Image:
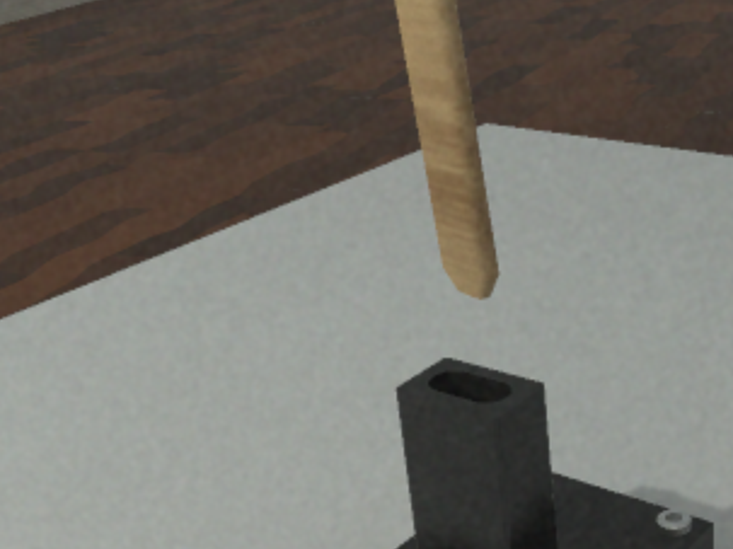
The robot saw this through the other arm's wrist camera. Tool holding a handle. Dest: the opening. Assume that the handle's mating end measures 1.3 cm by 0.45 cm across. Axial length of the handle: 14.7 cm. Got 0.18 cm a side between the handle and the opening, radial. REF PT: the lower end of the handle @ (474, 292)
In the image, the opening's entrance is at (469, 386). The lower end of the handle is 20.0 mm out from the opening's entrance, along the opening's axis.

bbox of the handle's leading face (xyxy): [457, 285, 491, 299]
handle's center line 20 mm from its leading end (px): (454, 176)
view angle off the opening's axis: 63°
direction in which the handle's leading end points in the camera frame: [0.13, 0.92, 0.37]
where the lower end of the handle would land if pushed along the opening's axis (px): (485, 400)

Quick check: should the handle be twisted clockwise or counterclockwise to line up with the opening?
counterclockwise

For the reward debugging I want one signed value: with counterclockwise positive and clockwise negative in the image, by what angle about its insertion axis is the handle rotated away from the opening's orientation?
-16°

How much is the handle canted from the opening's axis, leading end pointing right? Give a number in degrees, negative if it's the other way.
4

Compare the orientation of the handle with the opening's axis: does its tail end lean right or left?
left

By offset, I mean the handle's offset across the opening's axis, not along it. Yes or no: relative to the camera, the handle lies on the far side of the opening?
No

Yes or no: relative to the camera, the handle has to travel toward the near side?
No

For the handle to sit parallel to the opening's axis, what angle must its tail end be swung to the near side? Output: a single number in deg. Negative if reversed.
0

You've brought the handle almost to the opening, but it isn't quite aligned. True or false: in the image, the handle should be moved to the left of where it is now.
True
